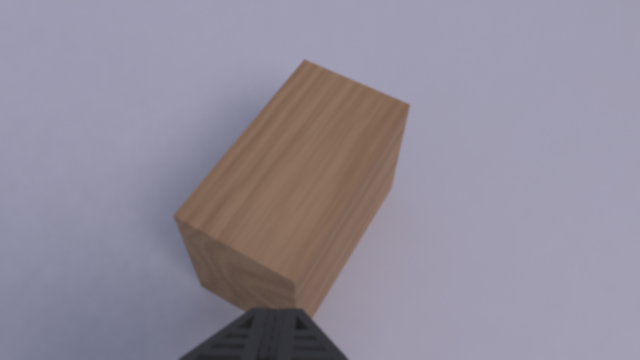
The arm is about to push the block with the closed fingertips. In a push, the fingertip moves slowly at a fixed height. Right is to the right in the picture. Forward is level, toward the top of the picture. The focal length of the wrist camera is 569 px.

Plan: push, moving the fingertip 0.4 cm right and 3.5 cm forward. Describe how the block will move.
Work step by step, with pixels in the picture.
The push goes from [277, 323] to [295, 211].
In the picture, it goes mostly up.
The center of mass is at [301, 199]. Projected to the push's height, it's at [300, 163].
The push's line passes through the center of mass.
Pushing up, through the center of mass, slides it with almost no turn.
Answer: It slides along with almost no turn.

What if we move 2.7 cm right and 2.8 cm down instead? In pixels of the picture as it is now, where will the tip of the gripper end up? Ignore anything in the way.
[370, 356]

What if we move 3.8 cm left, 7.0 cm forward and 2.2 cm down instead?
[182, 157]

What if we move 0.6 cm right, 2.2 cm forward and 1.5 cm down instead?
[302, 270]
